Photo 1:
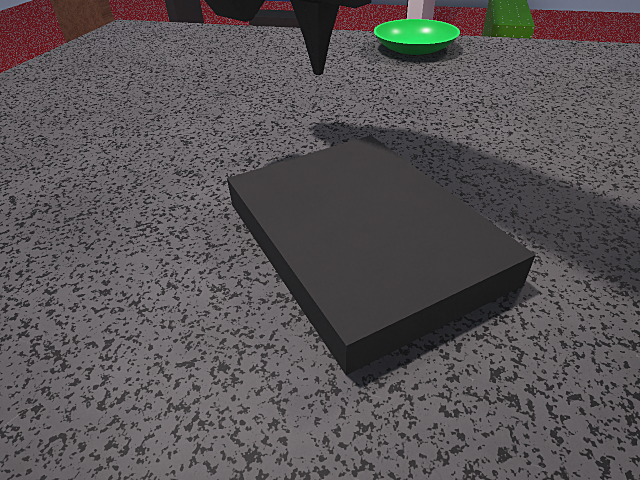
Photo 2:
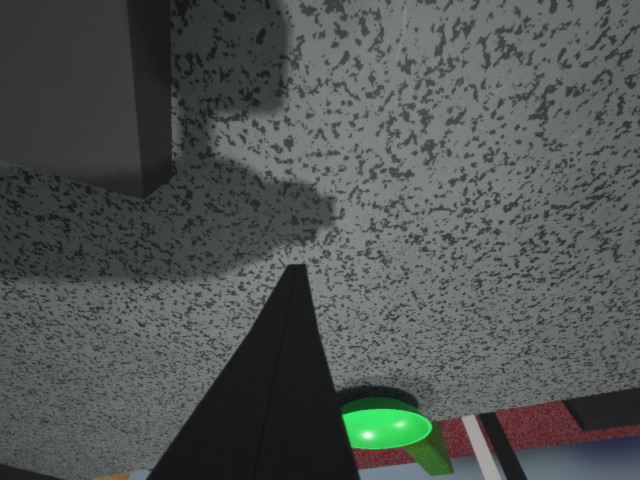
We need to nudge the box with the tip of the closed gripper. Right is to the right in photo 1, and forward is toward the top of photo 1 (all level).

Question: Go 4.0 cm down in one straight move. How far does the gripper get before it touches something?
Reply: All the way
